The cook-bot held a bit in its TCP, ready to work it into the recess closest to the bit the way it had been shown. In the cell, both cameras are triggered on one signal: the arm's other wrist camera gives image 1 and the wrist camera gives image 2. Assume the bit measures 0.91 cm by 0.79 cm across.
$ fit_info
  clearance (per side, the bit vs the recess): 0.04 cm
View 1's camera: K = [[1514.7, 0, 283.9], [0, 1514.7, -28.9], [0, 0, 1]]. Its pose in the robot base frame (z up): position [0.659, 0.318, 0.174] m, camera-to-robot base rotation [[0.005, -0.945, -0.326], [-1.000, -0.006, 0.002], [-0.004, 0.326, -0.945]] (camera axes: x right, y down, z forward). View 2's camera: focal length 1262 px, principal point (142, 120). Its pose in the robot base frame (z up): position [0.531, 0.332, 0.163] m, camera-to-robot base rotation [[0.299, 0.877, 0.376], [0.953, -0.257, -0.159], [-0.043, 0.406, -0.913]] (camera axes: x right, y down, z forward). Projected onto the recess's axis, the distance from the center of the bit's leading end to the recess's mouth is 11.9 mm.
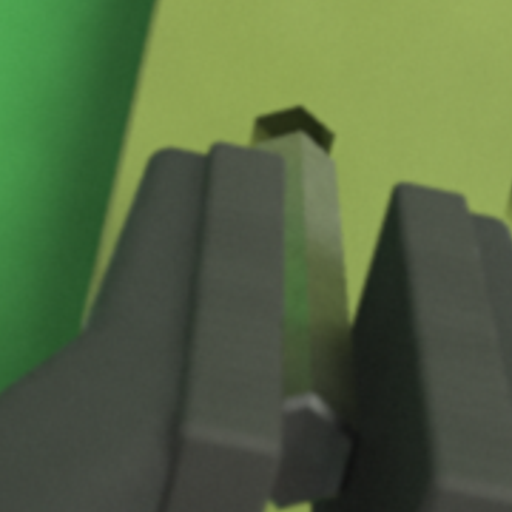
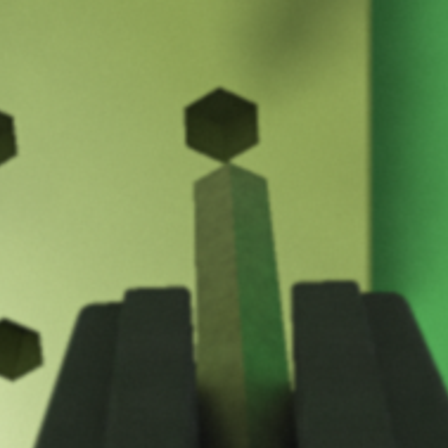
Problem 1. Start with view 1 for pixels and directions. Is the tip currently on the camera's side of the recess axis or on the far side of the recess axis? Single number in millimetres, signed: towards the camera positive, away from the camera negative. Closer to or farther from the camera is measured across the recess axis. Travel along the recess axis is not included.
3
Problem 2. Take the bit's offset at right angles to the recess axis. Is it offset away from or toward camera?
Toward
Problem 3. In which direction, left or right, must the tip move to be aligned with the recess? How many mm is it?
0 mm
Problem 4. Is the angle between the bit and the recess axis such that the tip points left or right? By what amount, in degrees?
0°
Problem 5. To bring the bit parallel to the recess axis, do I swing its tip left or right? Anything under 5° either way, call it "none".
none
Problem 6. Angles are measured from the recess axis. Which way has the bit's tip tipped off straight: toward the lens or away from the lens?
Away from the lens, by 4°.
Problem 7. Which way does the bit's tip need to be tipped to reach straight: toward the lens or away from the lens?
Toward the lens, by 4°.
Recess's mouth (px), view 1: (290, 146)
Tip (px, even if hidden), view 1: (290, 171)
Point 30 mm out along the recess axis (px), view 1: (289, 297)
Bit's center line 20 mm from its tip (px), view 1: (291, 262)
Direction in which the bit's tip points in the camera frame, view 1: [0.00, -0.26, 0.97]
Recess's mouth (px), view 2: (221, 125)
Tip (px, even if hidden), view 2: (230, 195)
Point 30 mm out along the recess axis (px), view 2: (226, 256)
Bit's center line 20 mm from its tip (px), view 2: (238, 306)
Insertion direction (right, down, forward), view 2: [0.04, -0.41, 0.91]
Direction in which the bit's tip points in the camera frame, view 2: [0.03, -0.47, 0.88]
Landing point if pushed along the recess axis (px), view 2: (228, 148)
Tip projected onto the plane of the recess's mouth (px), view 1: (290, 120)
